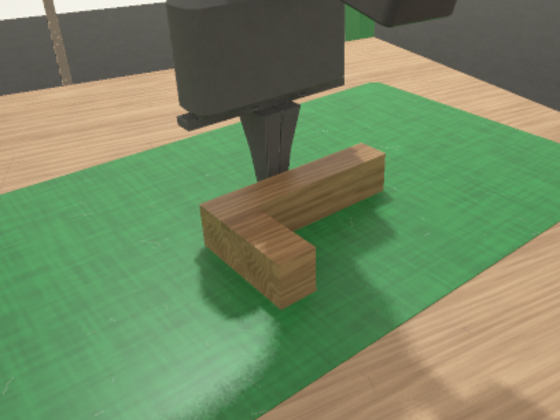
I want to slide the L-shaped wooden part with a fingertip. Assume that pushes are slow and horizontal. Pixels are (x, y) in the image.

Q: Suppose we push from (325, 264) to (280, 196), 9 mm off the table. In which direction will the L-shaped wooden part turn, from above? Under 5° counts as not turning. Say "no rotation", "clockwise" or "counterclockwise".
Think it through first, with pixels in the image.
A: In the image, it goes mostly up.
The center of mass is at (291, 211). Projected to the push's height, it's at (291, 218).
The push's line passes through the center of mass.
Pushing up, through the center of mass, slides it with almost no turn.
Answer: no rotation
